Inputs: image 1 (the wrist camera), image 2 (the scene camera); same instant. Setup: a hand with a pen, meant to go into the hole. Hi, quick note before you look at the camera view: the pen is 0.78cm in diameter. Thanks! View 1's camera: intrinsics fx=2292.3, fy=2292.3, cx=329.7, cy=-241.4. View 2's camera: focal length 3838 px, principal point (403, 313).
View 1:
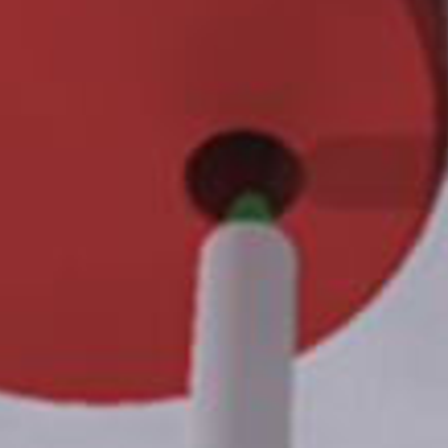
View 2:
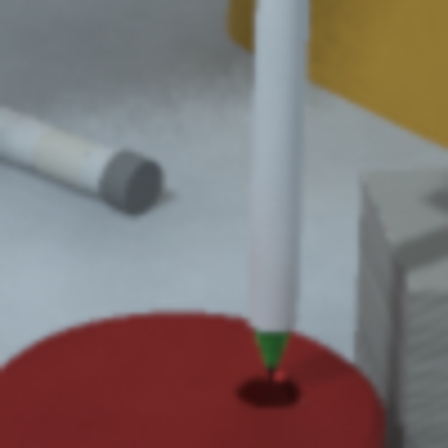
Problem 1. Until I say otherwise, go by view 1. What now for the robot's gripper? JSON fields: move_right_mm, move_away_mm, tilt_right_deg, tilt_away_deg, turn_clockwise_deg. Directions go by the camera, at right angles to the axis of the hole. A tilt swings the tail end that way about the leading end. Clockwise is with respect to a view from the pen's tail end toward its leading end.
{"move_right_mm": -0.7, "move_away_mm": 0.8, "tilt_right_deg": 0, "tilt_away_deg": 0, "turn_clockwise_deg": 0}
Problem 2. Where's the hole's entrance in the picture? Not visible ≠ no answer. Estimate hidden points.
(243, 181)
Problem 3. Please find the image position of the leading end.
(251, 188)
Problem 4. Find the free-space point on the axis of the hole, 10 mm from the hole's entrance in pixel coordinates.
(239, 252)
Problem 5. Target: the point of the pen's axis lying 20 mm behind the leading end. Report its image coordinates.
(244, 338)
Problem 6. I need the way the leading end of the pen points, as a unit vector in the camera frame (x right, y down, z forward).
[0.00, -0.42, 0.91]
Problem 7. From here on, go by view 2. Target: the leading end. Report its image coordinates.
(271, 376)
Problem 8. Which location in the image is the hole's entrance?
(270, 391)
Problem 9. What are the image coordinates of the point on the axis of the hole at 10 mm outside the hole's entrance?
(271, 334)
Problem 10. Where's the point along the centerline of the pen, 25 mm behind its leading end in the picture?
(275, 234)
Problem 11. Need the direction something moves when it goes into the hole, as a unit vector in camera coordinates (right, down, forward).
[-0.04, 0.88, 0.47]
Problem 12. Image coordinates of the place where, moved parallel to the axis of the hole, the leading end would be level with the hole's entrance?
(271, 387)
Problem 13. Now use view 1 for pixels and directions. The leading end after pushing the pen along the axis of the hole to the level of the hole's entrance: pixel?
(252, 174)
